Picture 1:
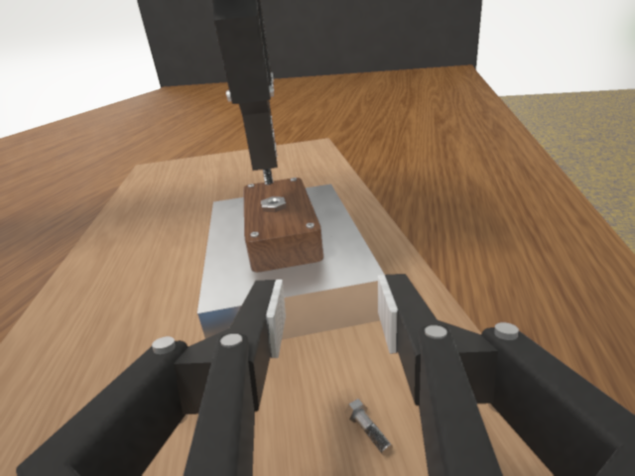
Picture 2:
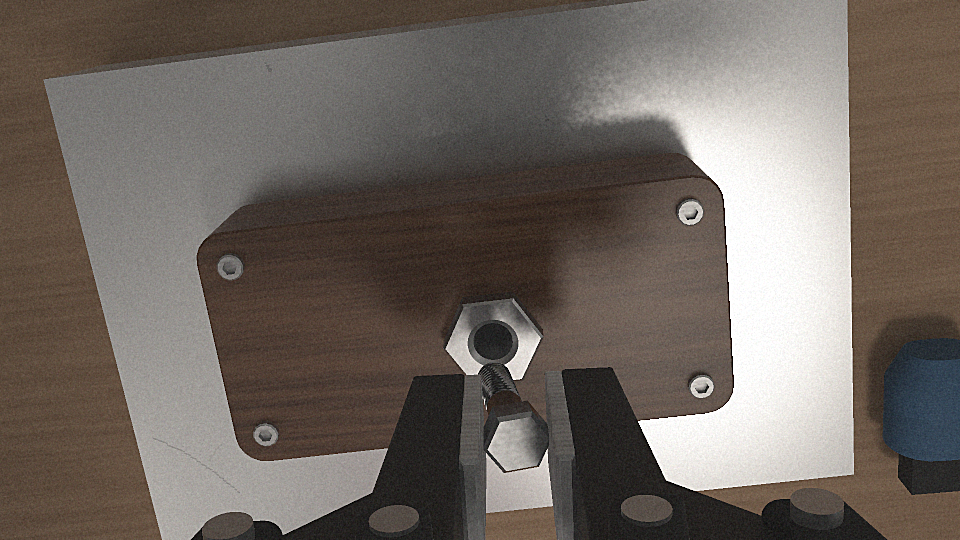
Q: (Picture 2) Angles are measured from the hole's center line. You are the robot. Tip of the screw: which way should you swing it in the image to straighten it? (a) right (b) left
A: a
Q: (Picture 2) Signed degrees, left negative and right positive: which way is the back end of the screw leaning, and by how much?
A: +8.4°
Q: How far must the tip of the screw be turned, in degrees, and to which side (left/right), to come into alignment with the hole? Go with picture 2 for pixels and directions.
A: 8.4 degrees, right
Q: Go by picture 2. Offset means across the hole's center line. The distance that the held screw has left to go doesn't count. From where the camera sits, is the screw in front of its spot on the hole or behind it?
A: behind
